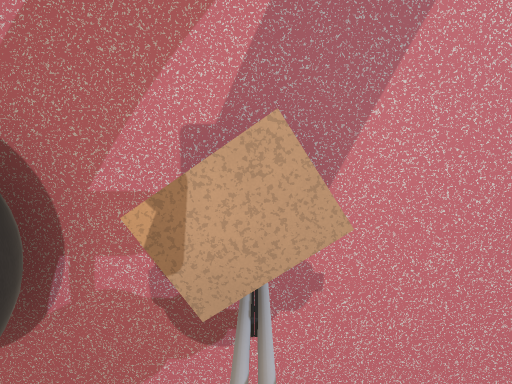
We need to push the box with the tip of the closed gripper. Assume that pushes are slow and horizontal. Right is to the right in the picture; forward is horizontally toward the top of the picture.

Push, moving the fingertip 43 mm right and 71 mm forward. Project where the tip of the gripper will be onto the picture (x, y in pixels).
(337, 160)

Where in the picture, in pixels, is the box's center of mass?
(243, 201)

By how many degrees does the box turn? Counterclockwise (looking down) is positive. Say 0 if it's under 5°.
18

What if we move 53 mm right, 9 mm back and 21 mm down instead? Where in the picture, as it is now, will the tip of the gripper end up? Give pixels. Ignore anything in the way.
(336, 280)

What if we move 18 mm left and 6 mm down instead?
(225, 280)

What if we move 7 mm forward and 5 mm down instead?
(255, 270)
